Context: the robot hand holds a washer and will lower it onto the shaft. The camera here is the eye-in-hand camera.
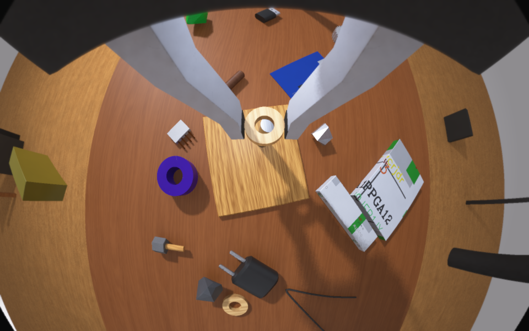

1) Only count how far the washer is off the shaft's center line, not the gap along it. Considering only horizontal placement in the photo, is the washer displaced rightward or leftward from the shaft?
It's displaced leftward.

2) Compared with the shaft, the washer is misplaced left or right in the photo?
Left

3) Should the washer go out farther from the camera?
Yes

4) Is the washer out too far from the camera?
No

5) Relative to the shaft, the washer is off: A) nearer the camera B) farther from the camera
A

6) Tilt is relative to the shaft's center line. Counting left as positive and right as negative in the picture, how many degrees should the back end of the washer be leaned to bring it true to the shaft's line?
-7°

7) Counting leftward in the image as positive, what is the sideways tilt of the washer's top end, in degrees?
7°

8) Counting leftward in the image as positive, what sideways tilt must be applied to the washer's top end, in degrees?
-7°
